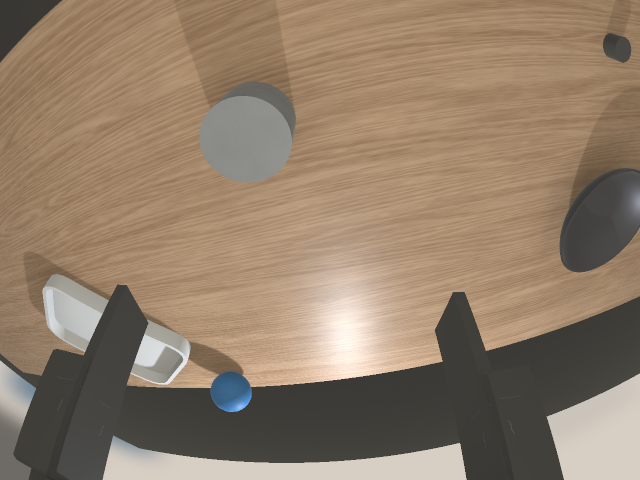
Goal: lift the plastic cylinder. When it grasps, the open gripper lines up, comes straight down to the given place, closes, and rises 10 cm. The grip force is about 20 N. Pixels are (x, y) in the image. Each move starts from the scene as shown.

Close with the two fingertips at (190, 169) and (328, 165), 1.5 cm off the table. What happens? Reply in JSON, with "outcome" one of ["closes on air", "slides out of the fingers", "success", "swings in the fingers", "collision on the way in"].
{"outcome": "slides out of the fingers"}

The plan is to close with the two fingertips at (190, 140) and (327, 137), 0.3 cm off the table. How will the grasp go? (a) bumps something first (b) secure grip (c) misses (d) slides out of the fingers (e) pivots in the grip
b

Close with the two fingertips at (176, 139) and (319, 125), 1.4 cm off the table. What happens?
It's held firmly, and lifts cleanly.

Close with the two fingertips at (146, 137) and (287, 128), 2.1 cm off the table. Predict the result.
A finger hits the plastic cylinder on the way in.

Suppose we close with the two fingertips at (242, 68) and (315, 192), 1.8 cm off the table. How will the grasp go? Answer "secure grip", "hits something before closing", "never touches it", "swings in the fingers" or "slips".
secure grip

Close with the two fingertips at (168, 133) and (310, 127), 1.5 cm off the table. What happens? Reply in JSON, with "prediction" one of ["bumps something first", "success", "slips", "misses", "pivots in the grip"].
{"prediction": "success"}
